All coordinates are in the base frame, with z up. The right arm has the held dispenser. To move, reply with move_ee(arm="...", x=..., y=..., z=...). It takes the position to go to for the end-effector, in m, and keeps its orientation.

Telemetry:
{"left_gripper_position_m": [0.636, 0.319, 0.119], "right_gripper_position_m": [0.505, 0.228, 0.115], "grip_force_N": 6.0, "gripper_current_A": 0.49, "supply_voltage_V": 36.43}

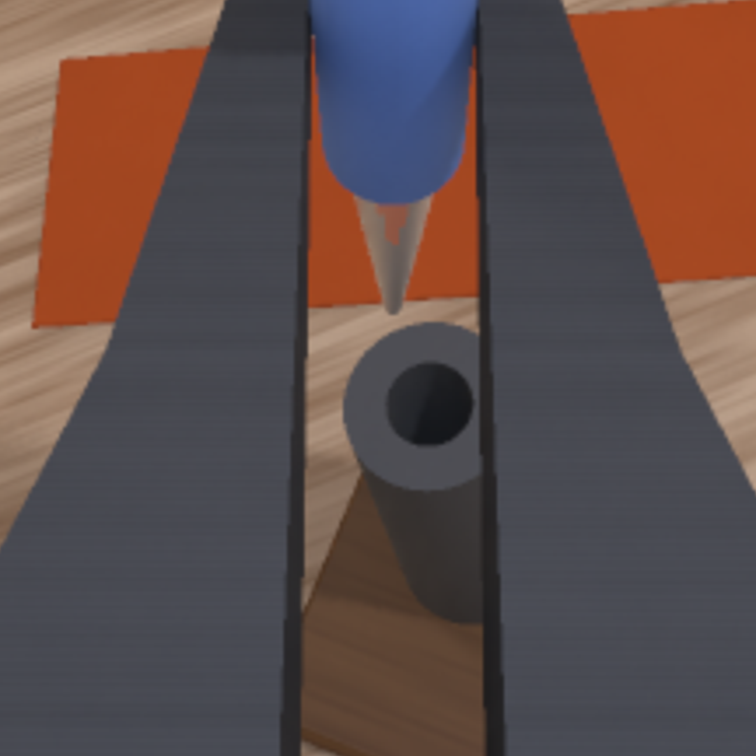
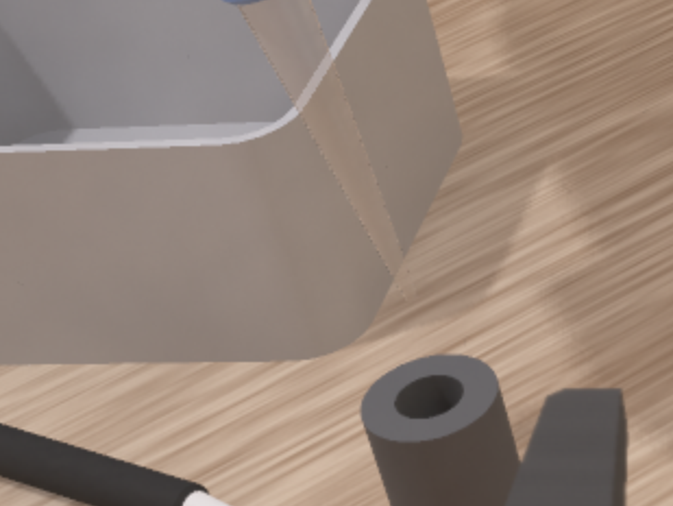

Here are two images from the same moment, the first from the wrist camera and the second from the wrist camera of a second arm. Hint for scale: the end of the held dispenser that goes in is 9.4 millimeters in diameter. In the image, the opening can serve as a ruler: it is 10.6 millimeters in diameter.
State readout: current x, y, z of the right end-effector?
[0.505, 0.228, 0.115]
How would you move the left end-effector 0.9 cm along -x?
move_ee(arm="left", x=0.627, y=0.319, z=0.119)
